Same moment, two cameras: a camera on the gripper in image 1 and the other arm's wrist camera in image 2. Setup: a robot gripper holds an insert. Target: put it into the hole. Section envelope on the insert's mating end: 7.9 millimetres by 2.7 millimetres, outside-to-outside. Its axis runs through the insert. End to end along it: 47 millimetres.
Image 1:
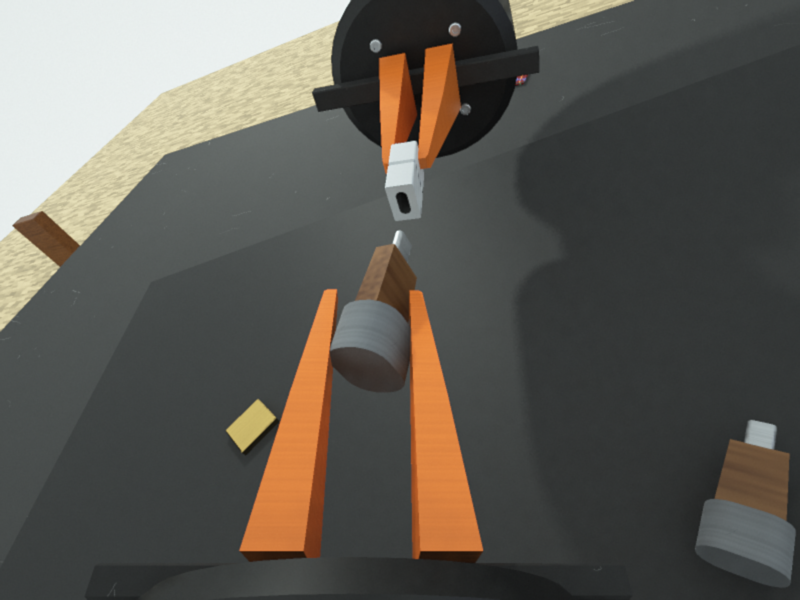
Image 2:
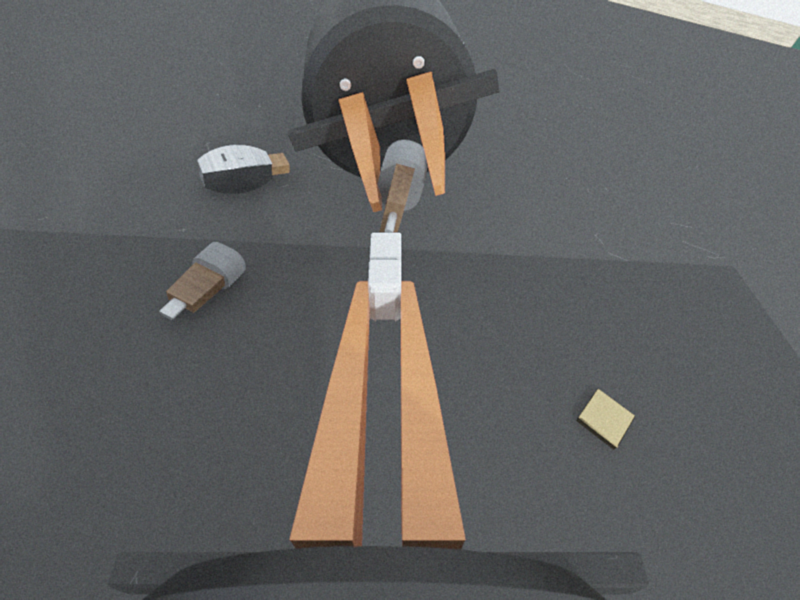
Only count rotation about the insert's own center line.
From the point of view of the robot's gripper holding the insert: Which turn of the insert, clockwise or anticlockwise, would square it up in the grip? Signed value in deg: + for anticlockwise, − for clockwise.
-28

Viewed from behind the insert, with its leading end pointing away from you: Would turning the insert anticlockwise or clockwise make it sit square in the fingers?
clockwise

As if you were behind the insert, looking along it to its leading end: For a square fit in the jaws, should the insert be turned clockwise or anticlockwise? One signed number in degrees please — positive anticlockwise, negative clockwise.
-28

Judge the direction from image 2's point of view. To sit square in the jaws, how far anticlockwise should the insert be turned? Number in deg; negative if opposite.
+28
